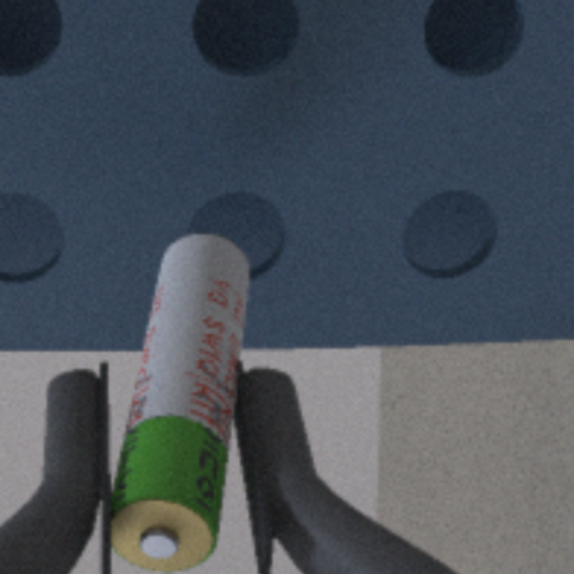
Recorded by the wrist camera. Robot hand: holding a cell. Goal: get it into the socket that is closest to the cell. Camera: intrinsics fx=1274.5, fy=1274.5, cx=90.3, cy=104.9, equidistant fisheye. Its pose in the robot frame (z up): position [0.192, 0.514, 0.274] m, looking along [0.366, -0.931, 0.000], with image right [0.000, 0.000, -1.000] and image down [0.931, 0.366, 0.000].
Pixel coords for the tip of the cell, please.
[205, 268]
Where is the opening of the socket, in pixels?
[236, 238]
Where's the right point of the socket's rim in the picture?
[285, 228]
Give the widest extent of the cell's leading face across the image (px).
85
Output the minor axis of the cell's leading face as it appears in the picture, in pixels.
69
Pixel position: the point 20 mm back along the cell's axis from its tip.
[188, 374]
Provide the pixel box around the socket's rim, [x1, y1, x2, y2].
[185, 192, 286, 282]
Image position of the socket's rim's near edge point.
[227, 193]
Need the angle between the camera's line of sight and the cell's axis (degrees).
35
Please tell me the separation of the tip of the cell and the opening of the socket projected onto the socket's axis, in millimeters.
12.4
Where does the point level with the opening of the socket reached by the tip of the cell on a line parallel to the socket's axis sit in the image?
[198, 221]
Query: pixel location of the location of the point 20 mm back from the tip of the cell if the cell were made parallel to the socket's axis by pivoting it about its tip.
[221, 359]
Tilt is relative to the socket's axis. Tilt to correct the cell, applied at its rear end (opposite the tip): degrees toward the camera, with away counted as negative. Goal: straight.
4°
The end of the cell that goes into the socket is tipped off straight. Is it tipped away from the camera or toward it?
toward
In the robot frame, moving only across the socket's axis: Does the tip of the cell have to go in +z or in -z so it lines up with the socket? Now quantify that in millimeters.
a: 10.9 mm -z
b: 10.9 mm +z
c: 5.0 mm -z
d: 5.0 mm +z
c
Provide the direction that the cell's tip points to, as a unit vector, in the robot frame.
[-0.10, -0.98, -0.17]
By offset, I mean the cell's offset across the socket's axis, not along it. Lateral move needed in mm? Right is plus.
4.4 mm
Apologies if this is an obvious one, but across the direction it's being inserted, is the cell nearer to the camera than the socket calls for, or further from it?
nearer
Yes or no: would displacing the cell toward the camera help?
No
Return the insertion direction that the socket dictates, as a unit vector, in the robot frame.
[0.00, -1.00, 0.00]
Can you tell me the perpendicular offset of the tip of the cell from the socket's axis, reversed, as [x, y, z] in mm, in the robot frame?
[2.4, 0.0, -5.0]
